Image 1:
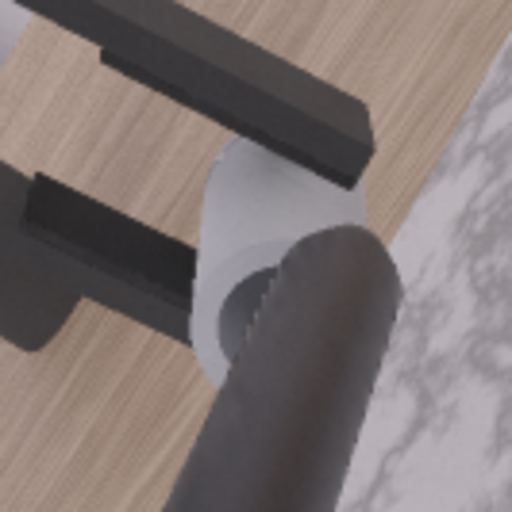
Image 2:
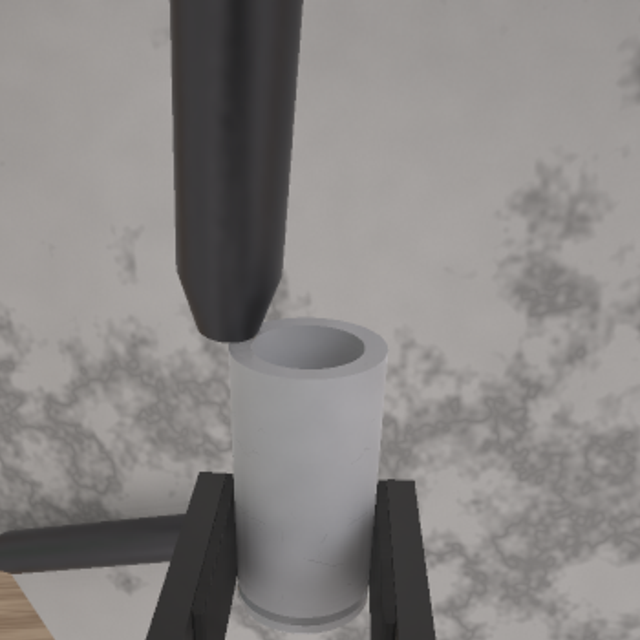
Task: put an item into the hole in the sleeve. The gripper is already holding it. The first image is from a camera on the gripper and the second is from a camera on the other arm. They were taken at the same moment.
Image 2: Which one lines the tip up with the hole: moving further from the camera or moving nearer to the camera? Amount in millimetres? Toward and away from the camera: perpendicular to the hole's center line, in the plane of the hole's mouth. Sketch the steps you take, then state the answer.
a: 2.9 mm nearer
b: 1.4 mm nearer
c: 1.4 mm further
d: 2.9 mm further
Image 2: tip at [228, 326], hole at [308, 346]
Image 1: tip at [349, 261], hole at [283, 328]
Let g be the gap along the axis, d the offset away from image 2's camera, and s the offset to the right in image 2
s ≈ -10.3 mm
In image 2 it looks 2.3 mm out along the axis: 0.93 g + 0.38 d + 0.02 s = 2.3
In image 1 it looks 6.9 mm across the axis (right is positive): 0.91 d - 0.41 s = 6.9
Solving: g = 1.5 mm, d = 2.9 mm
Answer: a
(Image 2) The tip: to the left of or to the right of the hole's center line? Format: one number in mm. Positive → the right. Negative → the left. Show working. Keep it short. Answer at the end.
Tip at [228, 326], hole at [308, 346]
Gap along the axis ≈ 1.6 mm
Pushed straight in, it lands at [228, 337]
Its miss has a component of 79.5 px to the left
Scale that way ≈ 7.69 px/mm
Offset = 79.5 / 7.69 = 10.3 mm
Answer: -10.3
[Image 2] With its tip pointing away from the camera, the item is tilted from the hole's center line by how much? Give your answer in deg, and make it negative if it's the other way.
+9
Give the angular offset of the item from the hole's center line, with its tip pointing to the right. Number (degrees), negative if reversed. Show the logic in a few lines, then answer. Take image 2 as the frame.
Tip at [228, 326]
30 mm back along its center line: [234, 67]
If it were straight, that would be at [217, 56]
The difference has a component of 19.1 px to the right
At about 9.46 px/mm, that's 19.1 / 9.46 = 2.0 mm
Its rear end leans asin(2.0 / 30) = 4° that way, so its tip points to the left
Answer: -4
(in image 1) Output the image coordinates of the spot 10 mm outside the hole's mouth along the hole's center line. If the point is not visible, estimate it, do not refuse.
[283, 368]
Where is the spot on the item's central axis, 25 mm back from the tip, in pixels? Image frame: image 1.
[309, 361]
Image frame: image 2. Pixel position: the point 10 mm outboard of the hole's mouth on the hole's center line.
[309, 267]
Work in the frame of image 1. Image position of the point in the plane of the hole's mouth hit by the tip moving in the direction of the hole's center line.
[348, 256]
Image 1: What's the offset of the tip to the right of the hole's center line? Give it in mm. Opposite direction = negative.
+7.3
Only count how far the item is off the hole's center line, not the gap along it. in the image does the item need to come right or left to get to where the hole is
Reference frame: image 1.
left
